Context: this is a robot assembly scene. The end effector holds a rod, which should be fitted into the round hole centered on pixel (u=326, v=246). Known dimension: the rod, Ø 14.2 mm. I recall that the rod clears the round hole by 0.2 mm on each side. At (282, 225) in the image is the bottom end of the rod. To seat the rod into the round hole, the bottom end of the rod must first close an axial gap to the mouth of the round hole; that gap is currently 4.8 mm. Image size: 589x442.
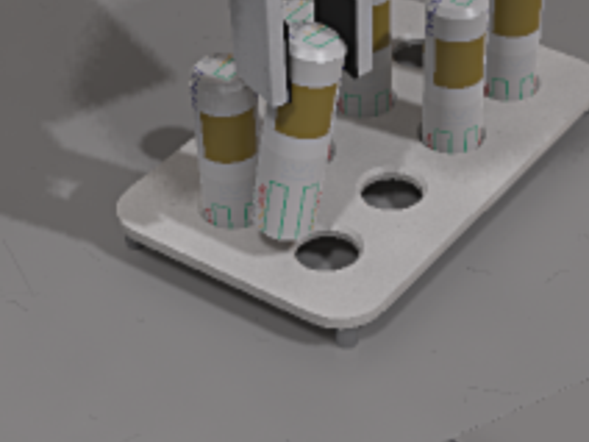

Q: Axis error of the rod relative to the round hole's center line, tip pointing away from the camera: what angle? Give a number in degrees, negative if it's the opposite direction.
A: -3

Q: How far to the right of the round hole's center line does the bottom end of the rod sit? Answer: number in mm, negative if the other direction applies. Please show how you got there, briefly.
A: Tip at (282, 225), round hole at (326, 246)
Gap along the axis ≈ 4.8 mm
Pushed straight in, it lands at (283, 242)
Its miss has a component of 43.0 px to the left
Scale that way ≈ 4.5 px/mm
Offset = 43.0 / 4.5 = 9.6 mm
Answer: -9.6

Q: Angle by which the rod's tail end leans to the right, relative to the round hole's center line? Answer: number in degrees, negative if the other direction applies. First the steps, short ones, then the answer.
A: Tip at (282, 225)
30 mm back along its center line: (301, 103)
If it were straight, that would be at (274, 106)
The difference has a component of 26.6 px to the right
At about 4.89 px/mm, that's 26.6 / 4.89 = 5.4 mm
Its tail end leans asin(5.4 / 30) = 10° that way, so its tip points to the left
Answer: 10
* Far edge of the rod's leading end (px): (281, 210)
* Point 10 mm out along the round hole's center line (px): (325, 209)
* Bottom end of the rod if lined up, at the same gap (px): (326, 229)
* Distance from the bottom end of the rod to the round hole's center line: 9.8 mm
